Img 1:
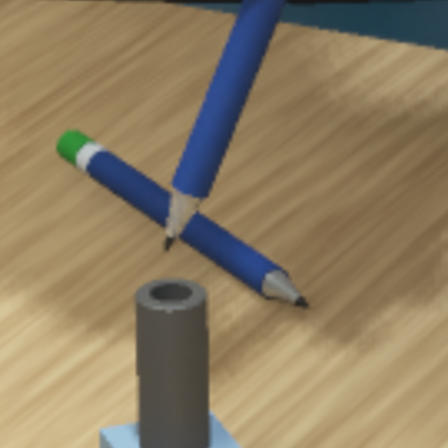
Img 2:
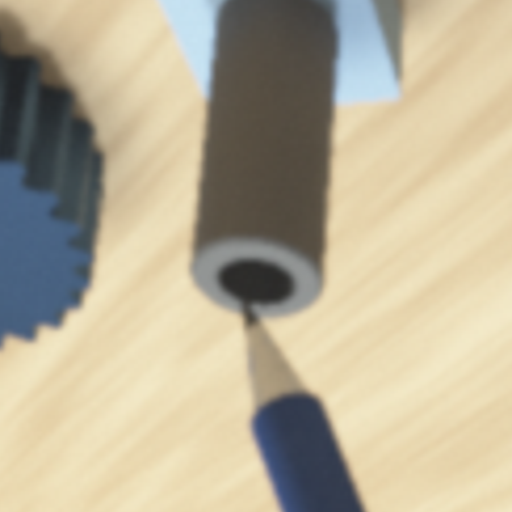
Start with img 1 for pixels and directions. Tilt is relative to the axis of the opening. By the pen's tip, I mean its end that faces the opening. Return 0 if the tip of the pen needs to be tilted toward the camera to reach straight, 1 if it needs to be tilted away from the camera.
1
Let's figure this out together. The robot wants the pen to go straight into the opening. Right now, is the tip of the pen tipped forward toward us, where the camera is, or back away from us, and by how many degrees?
Forward toward us, 4.0 degrees.
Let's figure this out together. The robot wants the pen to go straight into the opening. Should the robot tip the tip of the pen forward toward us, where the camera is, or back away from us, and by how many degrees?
Back away from us, 4.0 degrees.
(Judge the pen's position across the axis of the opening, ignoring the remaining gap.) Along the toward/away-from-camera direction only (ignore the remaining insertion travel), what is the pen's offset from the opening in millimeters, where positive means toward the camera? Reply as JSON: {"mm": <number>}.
{"mm": -5.0}
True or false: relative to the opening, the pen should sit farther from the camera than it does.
False
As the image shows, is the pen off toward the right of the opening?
No
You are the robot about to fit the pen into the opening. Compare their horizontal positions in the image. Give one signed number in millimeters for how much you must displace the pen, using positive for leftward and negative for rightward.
-0.8 mm
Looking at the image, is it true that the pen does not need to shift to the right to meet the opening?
No
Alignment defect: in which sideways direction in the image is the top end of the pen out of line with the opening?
Right
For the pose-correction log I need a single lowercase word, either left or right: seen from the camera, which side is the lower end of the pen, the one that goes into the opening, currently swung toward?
left
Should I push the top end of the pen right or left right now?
Left
